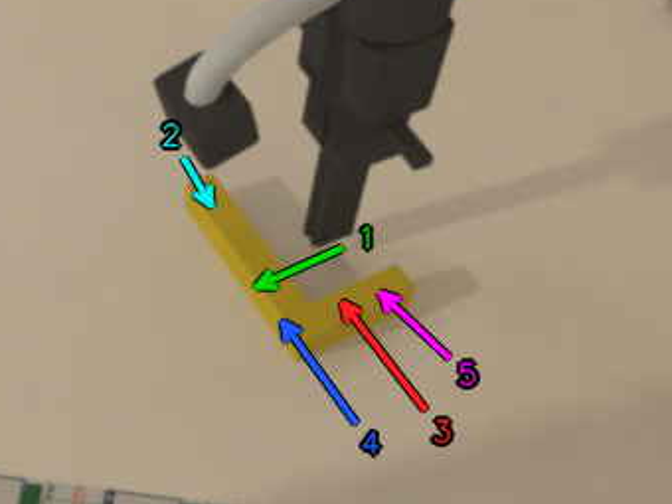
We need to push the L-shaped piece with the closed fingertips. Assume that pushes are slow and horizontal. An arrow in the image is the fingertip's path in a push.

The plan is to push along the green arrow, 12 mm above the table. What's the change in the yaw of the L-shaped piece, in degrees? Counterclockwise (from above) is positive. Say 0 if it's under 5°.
0
